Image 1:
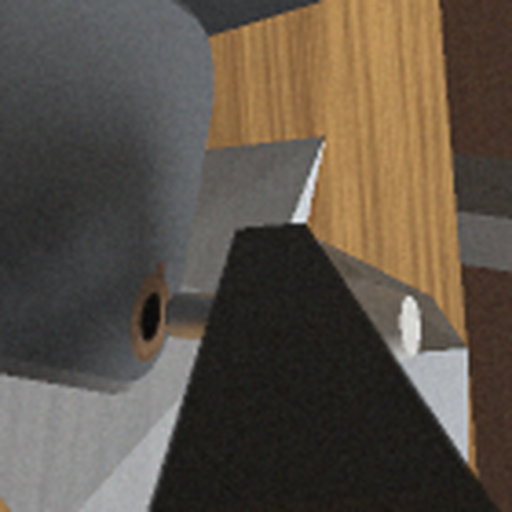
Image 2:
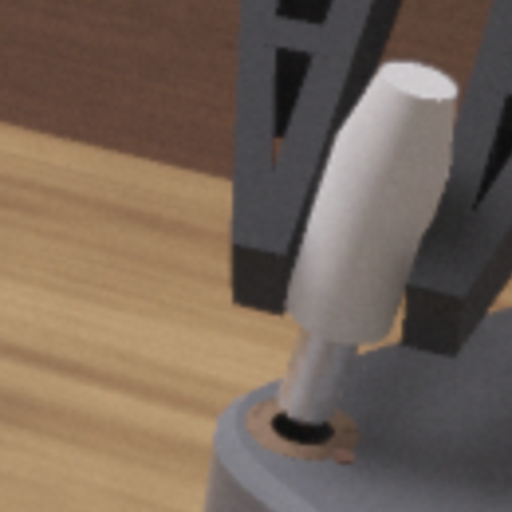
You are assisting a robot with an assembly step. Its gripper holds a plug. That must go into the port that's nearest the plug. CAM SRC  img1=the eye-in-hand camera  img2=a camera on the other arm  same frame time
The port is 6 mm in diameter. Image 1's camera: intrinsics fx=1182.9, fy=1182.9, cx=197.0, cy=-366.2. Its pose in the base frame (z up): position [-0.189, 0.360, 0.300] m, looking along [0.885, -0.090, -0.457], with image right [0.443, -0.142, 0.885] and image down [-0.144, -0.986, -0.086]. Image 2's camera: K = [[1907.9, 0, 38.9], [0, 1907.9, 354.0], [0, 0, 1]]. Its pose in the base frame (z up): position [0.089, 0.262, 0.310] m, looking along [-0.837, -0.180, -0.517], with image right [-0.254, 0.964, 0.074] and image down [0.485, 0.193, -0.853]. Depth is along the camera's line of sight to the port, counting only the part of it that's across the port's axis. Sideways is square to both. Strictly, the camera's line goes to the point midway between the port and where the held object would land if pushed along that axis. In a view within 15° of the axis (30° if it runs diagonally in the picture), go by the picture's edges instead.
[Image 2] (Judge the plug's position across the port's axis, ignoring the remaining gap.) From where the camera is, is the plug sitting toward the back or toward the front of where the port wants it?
front
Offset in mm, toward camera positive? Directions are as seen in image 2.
1.2 mm
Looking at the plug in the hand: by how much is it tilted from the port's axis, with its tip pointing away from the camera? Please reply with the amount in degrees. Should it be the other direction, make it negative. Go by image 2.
+1.4
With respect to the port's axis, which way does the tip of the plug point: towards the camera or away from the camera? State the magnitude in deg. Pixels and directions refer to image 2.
away, 1.4°
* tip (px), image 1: (171, 315)
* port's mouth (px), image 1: (150, 317)
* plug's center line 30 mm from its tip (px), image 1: (378, 324)
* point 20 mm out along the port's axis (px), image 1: (286, 344)
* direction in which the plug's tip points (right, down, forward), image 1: [-0.87, 0.22, 0.45]
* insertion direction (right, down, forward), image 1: [-0.89, 0.09, 0.46]
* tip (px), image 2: (303, 411)
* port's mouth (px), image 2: (302, 427)
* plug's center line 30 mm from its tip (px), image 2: (402, 126)
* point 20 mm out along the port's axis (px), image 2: (335, 238)
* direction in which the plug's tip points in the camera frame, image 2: [-0.20, 0.81, 0.55]
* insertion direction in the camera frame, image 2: [-0.07, 0.85, 0.52]
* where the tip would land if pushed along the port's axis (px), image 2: (299, 434)
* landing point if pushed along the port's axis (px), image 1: (154, 311)
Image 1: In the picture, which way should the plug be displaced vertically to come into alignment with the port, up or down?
Down
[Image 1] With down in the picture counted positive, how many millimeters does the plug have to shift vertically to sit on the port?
0.7 mm
